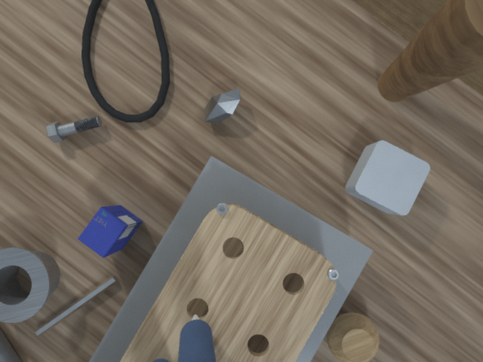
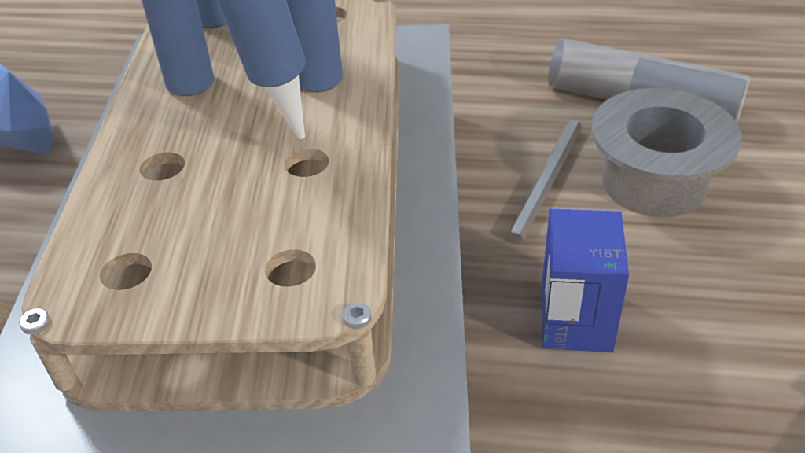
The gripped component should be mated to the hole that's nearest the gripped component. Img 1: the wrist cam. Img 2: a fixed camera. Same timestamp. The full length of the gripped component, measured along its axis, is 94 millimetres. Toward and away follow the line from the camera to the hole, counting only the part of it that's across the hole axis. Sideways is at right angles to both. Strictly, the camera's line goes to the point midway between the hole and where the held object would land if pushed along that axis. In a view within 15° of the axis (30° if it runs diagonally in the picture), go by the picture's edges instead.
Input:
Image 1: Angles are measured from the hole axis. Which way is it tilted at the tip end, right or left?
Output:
left
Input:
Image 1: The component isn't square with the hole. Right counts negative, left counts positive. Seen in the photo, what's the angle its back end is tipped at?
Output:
-9°
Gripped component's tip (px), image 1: [195, 316]
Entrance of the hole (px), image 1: [197, 309]
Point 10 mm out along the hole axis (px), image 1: [194, 316]
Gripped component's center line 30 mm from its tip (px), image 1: [196, 346]
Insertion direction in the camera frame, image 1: [0.00, 0.04, 1.00]
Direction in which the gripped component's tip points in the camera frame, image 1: [-0.16, 0.03, 0.99]
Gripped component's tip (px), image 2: [301, 136]
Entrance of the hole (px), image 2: [306, 162]
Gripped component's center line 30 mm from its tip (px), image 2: [263, 32]
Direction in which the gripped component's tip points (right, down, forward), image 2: [0.18, 0.67, 0.72]
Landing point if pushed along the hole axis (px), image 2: [305, 160]
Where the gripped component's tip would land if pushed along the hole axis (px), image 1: [197, 310]
